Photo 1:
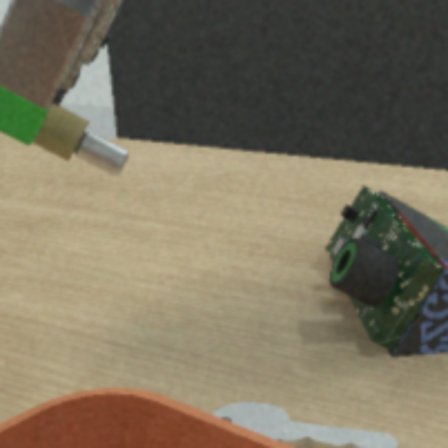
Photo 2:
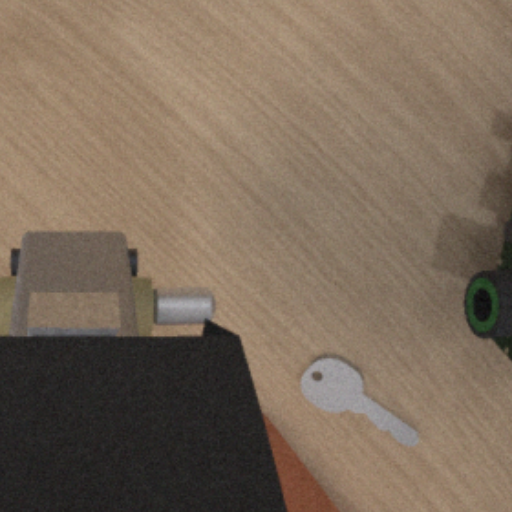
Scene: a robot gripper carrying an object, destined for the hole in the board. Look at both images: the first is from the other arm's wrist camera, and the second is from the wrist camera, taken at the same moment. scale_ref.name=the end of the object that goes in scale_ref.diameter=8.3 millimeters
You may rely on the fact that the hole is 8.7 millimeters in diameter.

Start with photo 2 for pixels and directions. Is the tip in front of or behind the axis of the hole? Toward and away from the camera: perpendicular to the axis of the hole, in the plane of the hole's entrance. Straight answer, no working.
behind

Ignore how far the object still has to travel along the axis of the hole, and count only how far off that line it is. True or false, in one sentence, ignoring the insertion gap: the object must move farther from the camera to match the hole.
False, it must not move farther from the camera.

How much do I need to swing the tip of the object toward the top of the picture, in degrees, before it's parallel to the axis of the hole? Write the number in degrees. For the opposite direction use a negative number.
1

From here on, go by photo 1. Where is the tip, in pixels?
(124, 165)

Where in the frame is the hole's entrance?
(343, 262)

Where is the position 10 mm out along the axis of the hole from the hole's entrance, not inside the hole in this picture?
(316, 247)

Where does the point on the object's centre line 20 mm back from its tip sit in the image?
(58, 131)

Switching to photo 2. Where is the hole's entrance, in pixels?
(482, 305)

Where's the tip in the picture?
(212, 305)

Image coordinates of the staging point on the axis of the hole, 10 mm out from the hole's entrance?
(452, 307)

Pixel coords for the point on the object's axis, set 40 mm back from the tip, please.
(30, 306)

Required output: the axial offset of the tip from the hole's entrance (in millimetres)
71.8 mm

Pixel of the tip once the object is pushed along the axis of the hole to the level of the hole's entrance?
(474, 292)

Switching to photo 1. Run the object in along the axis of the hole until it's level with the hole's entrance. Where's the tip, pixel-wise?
(335, 272)

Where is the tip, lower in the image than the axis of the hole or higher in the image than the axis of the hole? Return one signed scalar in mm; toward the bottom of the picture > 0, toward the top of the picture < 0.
4.2
